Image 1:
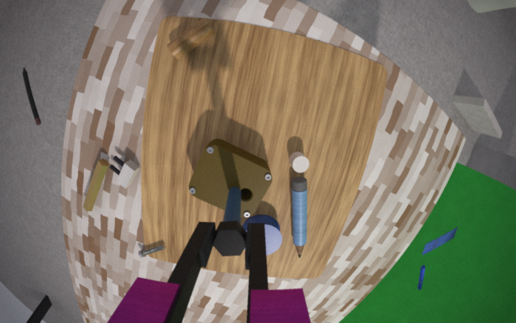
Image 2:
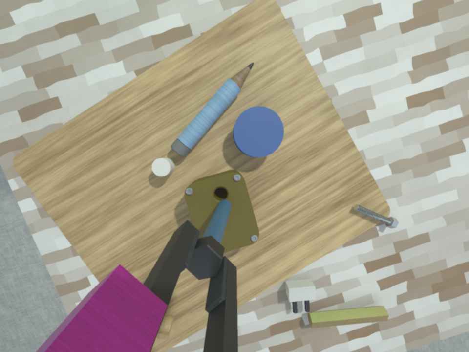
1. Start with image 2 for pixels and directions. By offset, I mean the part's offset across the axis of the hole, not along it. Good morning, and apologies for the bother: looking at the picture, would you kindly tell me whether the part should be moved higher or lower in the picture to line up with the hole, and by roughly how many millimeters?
Higher, by 8.9 mm
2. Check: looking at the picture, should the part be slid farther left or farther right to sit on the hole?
Farther left
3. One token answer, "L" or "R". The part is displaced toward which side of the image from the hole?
R
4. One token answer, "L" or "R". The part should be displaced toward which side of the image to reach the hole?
L
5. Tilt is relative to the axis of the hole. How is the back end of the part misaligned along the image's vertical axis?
Tilted down
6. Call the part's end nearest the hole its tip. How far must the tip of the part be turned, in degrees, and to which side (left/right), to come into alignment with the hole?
6 degrees, left
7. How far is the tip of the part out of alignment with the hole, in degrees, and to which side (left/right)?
6 degrees, right
